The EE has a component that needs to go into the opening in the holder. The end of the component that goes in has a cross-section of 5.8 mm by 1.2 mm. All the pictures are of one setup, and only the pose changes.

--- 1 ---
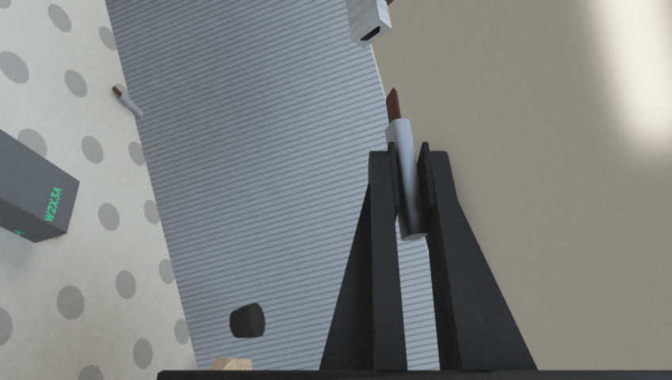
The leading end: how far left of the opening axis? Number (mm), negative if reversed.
-2

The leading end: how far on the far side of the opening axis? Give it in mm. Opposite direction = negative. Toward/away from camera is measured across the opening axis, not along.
-1
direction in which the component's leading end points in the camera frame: [-0.11, -0.95, 0.29]

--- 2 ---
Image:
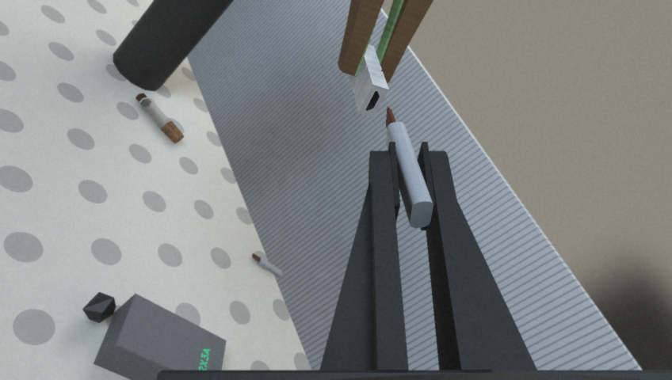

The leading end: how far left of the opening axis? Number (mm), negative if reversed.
-3

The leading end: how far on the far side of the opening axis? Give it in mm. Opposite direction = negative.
-3
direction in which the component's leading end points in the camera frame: [-0.11, -0.69, 0.72]

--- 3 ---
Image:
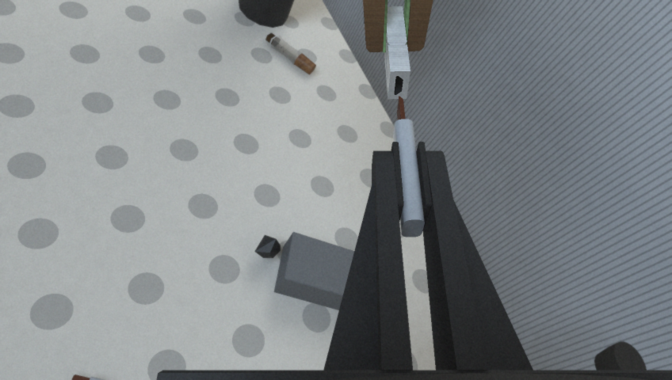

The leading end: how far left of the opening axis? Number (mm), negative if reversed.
0

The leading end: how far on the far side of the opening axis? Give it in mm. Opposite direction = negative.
0
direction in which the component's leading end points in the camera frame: [0.00, -0.84, 0.54]

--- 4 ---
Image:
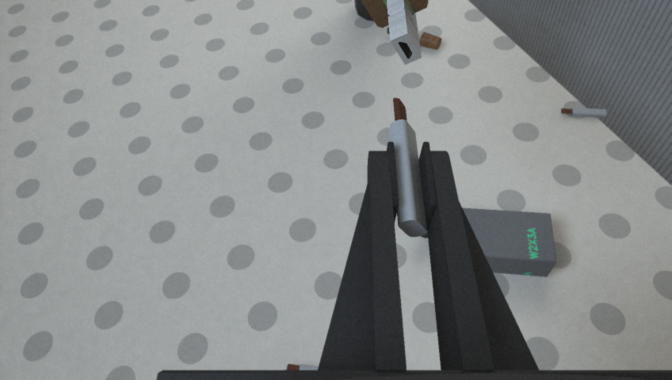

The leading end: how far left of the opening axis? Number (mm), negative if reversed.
3

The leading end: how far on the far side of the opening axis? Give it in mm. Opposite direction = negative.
0
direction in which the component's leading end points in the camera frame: [0.00, -0.84, 0.54]

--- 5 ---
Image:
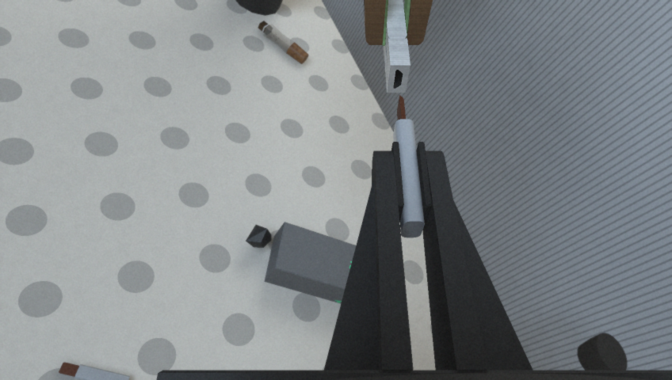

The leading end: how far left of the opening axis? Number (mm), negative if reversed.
0

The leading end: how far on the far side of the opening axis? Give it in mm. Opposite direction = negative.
0
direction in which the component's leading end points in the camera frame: [0.00, -0.85, 0.52]

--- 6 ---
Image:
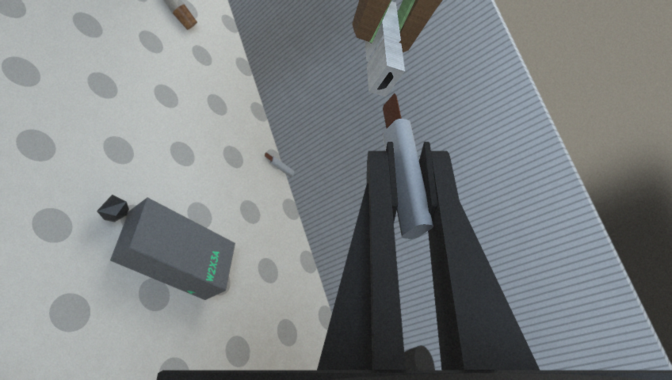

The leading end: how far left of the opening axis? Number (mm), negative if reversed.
-1

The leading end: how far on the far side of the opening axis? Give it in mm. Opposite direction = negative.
1
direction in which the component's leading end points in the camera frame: [-0.11, -0.88, 0.47]

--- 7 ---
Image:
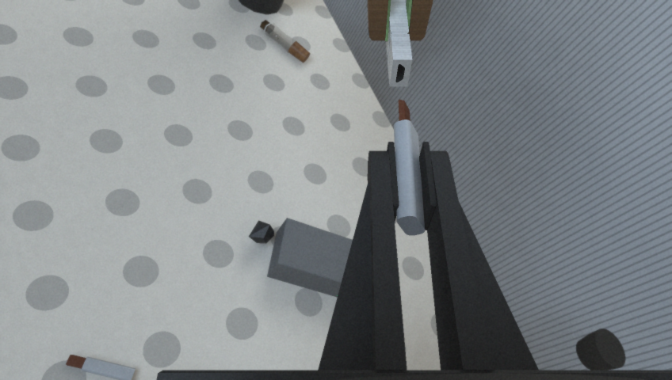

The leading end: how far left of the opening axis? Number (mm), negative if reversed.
0

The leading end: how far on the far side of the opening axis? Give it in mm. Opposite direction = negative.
-1
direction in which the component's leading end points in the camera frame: [0.05, -0.81, 0.59]

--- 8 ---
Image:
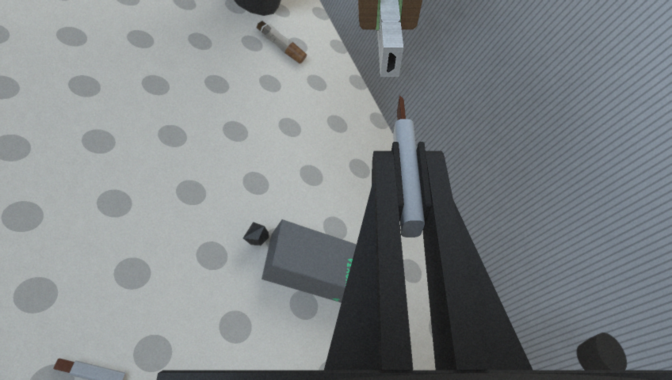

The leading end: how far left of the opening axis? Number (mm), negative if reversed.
-1

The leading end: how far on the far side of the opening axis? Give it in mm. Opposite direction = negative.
3
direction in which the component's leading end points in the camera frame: [0.00, -0.85, 0.53]
